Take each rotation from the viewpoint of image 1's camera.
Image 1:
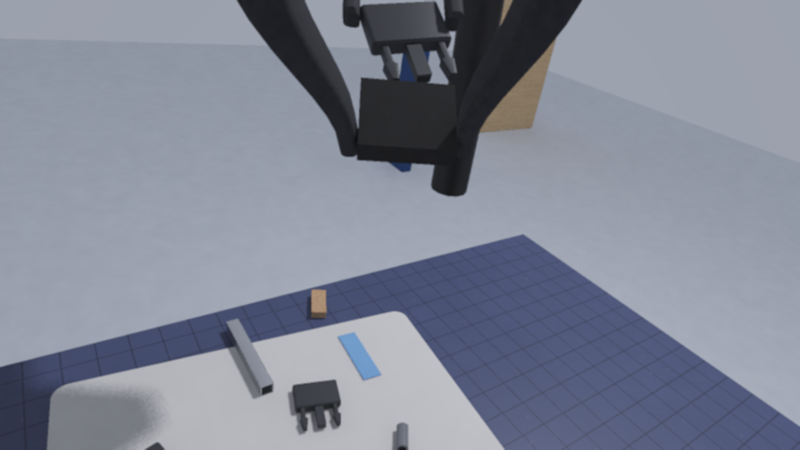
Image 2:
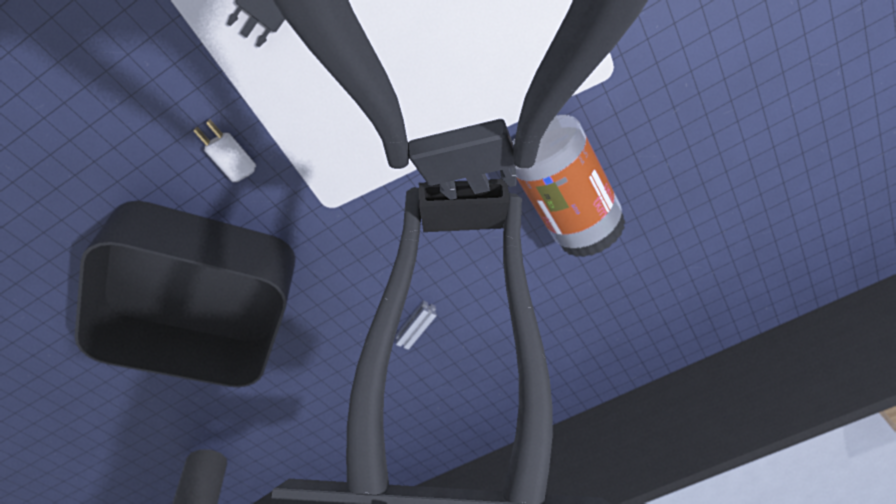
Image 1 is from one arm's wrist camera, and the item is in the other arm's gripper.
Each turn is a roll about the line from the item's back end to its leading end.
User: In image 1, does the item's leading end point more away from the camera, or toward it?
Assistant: toward
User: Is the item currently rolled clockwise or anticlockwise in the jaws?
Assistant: clockwise
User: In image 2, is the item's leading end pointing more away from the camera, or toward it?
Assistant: away
